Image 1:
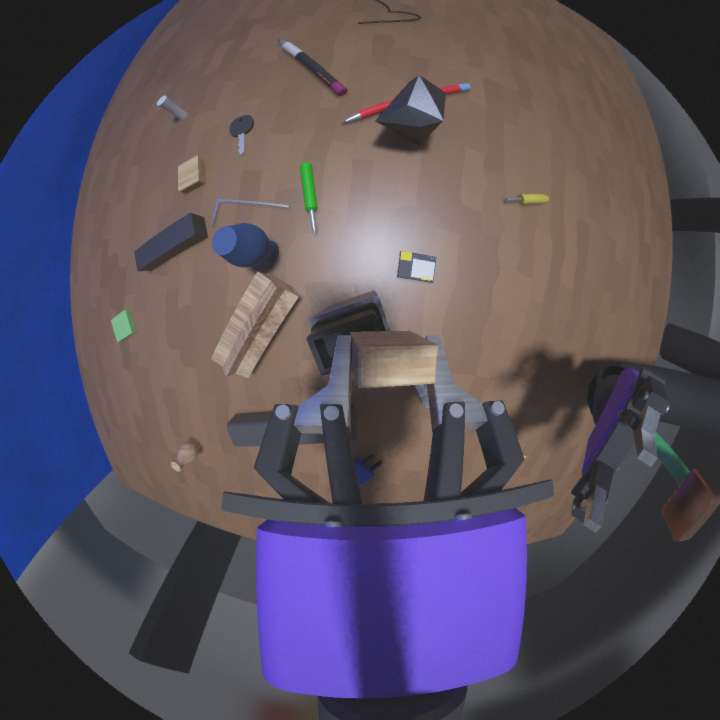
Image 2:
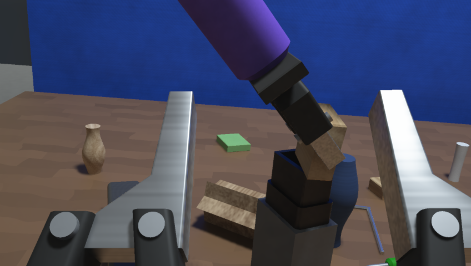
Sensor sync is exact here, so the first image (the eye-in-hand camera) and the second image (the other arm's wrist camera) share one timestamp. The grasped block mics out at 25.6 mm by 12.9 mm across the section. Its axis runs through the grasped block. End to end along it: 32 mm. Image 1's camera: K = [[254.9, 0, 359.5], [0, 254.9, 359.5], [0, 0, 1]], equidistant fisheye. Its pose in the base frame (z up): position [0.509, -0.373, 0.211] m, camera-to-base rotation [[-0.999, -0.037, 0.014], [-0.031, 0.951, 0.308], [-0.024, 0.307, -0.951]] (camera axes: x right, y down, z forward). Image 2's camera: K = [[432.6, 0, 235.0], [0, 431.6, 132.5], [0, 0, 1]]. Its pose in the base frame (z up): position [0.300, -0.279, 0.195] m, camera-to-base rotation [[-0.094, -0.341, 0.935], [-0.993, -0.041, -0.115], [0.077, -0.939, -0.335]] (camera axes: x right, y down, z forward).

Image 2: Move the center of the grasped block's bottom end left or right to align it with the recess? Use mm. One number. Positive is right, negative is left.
-5
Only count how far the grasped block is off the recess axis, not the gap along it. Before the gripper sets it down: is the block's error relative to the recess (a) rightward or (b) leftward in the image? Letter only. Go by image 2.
a
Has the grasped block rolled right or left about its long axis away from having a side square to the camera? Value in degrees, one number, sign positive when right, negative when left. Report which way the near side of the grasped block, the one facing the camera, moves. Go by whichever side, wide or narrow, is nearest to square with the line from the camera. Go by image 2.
23
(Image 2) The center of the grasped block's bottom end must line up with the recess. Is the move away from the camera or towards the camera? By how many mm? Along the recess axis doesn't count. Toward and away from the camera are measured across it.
13 mm away
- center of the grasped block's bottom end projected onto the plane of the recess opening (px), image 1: (379, 344)
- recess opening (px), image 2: (303, 160)
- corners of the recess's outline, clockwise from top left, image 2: (279, 152), (300, 150), (328, 168), (306, 171)
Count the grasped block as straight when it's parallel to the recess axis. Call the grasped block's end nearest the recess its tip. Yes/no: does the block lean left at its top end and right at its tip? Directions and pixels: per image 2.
no
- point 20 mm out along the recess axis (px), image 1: (343, 359)
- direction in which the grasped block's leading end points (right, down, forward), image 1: [-0.12, -0.26, 0.96]
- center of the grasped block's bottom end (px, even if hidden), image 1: (380, 345)
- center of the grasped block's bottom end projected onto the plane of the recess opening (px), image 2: (311, 170)
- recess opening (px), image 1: (347, 345)
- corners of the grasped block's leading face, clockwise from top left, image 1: (351, 333), (407, 332), (406, 357), (352, 359)
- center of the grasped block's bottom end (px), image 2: (312, 167)
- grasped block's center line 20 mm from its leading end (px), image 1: (391, 357)
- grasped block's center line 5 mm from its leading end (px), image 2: (314, 159)
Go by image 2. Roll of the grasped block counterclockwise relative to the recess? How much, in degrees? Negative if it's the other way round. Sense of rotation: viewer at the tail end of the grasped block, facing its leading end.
-19
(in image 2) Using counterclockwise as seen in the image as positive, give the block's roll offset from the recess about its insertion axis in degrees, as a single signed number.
-19
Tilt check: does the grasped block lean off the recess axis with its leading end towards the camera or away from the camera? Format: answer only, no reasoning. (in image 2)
away
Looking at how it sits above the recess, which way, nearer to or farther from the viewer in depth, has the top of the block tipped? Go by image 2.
Toward the viewer
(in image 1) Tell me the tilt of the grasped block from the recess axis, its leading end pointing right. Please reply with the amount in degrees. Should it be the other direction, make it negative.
-8
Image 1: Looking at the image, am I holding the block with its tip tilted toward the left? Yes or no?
Yes
